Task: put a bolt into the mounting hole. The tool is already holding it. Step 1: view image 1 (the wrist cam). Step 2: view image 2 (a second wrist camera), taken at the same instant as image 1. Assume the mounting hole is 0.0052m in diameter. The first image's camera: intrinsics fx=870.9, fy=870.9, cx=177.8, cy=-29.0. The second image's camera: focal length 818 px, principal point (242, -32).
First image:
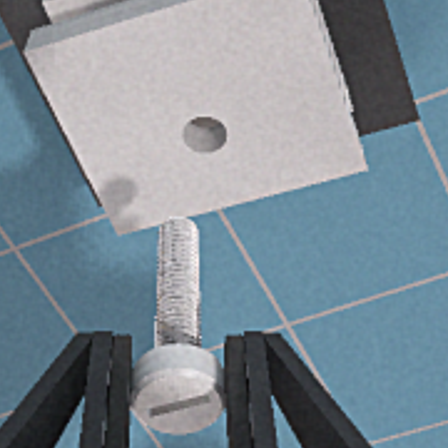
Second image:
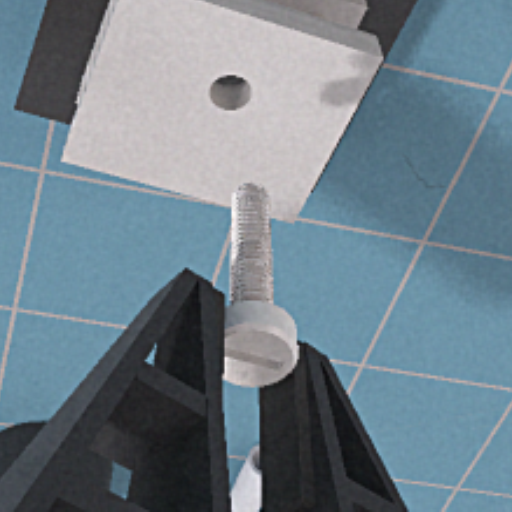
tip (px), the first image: (178, 231)
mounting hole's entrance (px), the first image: (204, 135)
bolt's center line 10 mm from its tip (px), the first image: (178, 310)
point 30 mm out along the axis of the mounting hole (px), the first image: (202, 350)
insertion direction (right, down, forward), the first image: [0.03, -0.44, 0.90]
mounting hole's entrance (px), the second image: (230, 92)
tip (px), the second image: (250, 196)
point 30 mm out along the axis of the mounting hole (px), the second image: (234, 298)
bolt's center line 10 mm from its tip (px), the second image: (251, 270)
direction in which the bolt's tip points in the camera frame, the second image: [0.00, -0.44, 0.90]
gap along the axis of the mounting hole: 15.8 mm
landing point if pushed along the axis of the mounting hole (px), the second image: (246, 103)
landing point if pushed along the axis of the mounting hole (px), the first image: (183, 134)

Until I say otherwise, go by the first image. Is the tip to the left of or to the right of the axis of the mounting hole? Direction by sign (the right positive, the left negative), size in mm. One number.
-2.5

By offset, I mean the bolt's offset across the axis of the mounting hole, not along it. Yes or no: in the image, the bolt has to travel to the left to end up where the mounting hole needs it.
No

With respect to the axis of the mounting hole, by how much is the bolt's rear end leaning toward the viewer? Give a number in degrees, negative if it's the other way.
0

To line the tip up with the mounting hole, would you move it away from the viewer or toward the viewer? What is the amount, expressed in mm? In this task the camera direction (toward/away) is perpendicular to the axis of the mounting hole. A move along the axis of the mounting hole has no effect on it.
0.1 mm toward

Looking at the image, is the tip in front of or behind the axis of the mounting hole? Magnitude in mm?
0.1 mm behind
